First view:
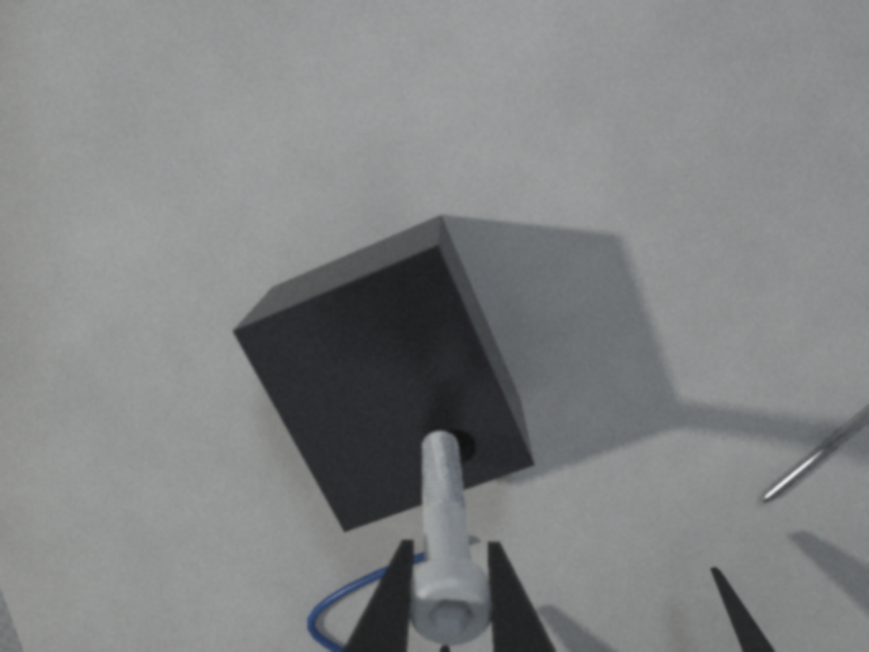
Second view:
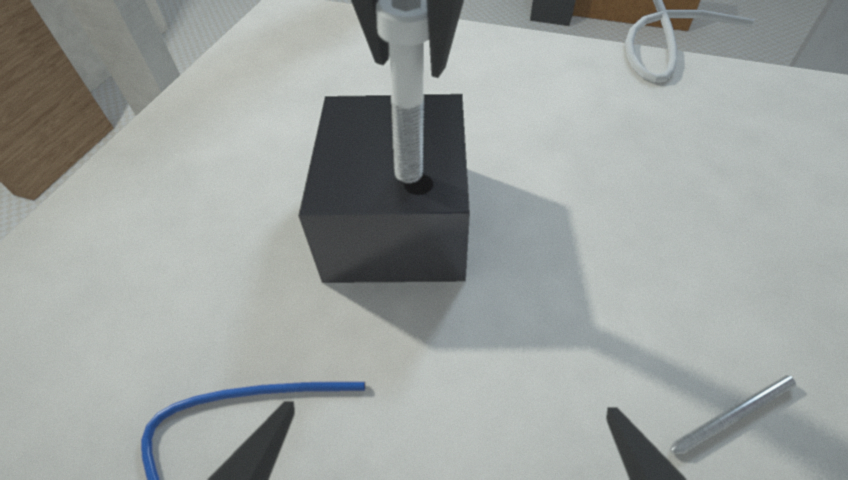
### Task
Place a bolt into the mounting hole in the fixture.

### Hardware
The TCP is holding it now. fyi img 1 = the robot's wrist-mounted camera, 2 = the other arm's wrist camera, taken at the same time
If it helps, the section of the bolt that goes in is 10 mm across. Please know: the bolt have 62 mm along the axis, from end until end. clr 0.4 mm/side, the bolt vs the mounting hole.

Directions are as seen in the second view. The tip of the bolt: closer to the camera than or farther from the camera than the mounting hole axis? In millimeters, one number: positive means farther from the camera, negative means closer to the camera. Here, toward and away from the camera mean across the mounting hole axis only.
3.4

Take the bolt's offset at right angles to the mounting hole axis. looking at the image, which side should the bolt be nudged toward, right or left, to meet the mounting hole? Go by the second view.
right

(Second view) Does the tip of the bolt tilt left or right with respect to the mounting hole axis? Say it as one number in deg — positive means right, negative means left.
-3

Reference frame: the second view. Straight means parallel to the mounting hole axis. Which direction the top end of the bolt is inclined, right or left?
It is inclined to the right.

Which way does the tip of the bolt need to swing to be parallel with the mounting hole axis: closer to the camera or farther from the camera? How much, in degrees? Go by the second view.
1° closer
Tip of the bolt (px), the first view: x=439, y=446
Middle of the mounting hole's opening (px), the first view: x=456, y=447
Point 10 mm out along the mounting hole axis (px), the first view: x=456, y=466
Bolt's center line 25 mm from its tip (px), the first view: x=443, y=500
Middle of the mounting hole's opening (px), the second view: x=418, y=184
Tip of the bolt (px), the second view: x=408, y=173
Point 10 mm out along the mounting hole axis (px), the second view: x=417, y=163
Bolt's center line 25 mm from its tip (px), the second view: x=407, y=117
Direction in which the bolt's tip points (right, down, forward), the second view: [-0.02, 0.60, 0.80]
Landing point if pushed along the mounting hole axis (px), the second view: x=409, y=178
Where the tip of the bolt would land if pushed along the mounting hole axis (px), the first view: x=440, y=442
